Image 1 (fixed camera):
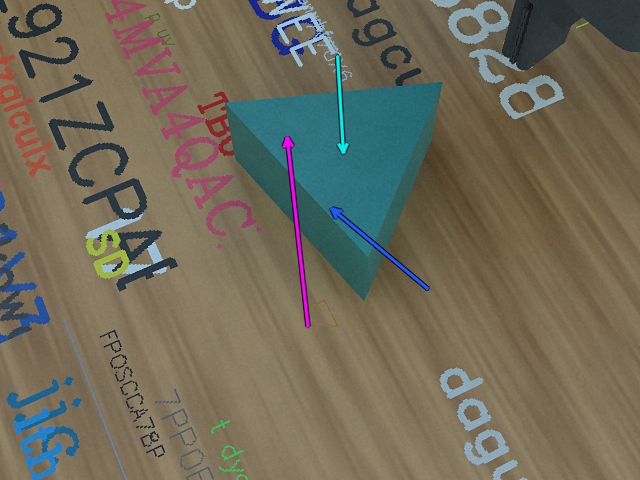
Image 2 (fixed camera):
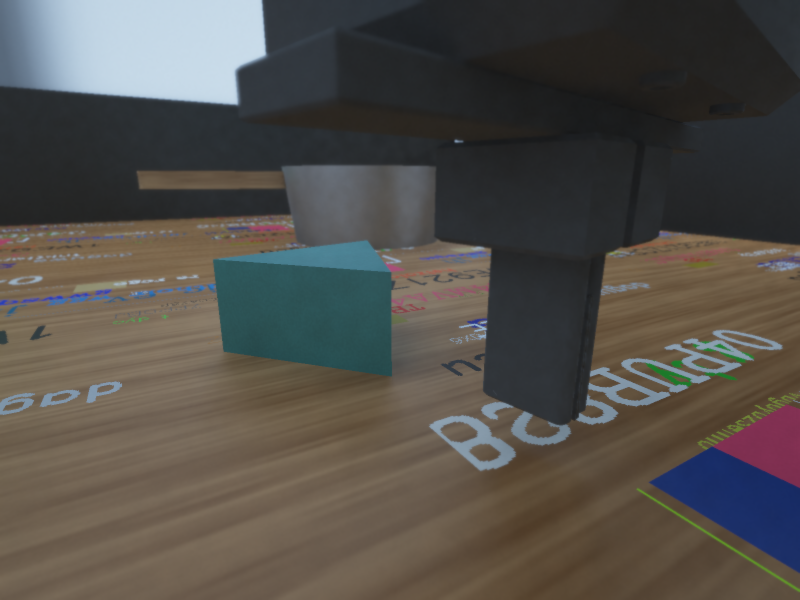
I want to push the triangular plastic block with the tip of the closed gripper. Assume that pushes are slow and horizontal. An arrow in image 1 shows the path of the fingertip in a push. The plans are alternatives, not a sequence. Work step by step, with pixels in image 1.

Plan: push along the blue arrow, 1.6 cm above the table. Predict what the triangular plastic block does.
Center of mass: (344, 172)
Path: (427, 288) to (332, 209)
Looking along the push, its line passes 1.1 cm left of the center of mass.
Pushing on the left turns it clockwise.
Answer: It slides, and turns clockwise by about 35° (seen from above).

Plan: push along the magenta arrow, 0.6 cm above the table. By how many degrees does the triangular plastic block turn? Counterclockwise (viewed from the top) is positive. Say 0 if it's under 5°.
Center of mass: (344, 172)
Path: (307, 326) to (287, 138)
Looking along the push, its line passes 1.5 cm left of the center of mass.
Pushing on the left turns it clockwise.
Answer: -21
